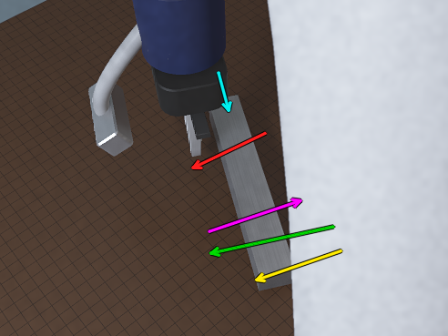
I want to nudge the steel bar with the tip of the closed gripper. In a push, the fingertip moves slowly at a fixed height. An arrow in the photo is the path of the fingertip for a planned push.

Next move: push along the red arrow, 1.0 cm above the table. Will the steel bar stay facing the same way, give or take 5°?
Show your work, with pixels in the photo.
The push goes from (265, 133) to (193, 167).
In the photo, it goes mostly left.
The center of mass is at (247, 184).
The push's line passes above the center of mass.
Pushing left, above the center of mass, turns it counterclockwise.
Answer: No
